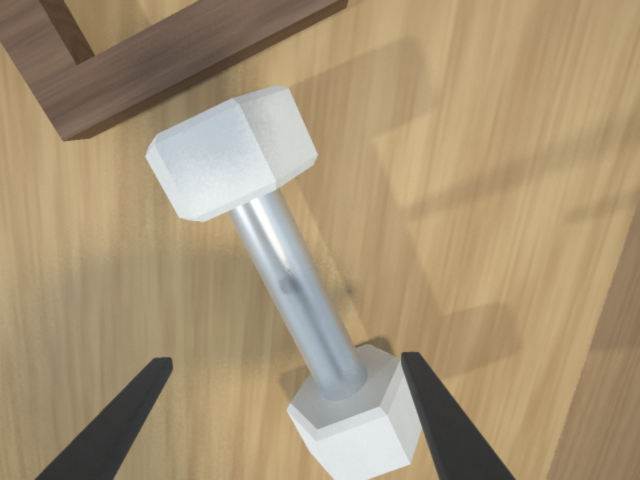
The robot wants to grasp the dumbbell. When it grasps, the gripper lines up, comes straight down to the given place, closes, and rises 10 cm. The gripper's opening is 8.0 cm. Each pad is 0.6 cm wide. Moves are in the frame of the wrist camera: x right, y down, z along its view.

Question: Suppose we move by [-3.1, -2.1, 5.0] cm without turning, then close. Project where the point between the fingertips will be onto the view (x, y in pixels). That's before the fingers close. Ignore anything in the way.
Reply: [229, 286]

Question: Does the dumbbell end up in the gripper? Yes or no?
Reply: No
